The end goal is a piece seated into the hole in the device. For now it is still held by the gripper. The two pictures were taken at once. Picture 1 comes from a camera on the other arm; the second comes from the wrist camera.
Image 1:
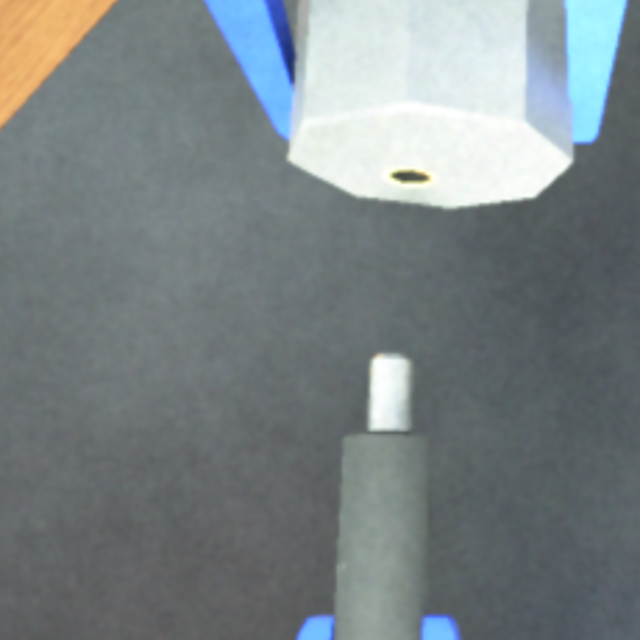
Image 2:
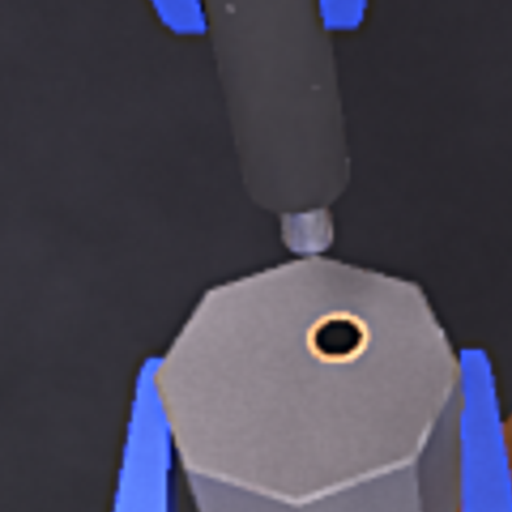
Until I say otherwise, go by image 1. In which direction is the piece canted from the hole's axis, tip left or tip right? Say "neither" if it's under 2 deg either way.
neither
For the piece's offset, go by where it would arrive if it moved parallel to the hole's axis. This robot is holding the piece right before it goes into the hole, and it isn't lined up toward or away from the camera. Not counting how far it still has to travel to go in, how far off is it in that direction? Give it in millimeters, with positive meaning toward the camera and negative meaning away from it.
+6.7 mm
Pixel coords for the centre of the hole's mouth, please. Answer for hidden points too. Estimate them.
(410, 176)
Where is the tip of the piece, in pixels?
(392, 355)
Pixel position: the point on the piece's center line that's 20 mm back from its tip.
(386, 508)
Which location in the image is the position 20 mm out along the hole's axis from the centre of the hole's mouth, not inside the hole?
(404, 312)
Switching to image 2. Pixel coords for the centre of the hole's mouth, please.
(338, 337)
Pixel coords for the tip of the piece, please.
(309, 240)
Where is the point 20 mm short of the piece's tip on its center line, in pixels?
(286, 115)
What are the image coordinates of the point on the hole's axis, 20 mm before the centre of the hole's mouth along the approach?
(320, 237)
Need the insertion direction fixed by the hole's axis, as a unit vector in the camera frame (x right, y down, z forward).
[0.00, 0.60, 0.80]
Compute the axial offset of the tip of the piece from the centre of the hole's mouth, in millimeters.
27.5 mm
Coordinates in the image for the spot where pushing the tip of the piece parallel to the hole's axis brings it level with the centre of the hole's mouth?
(336, 381)
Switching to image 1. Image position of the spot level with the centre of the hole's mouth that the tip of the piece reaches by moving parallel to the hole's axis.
(401, 159)
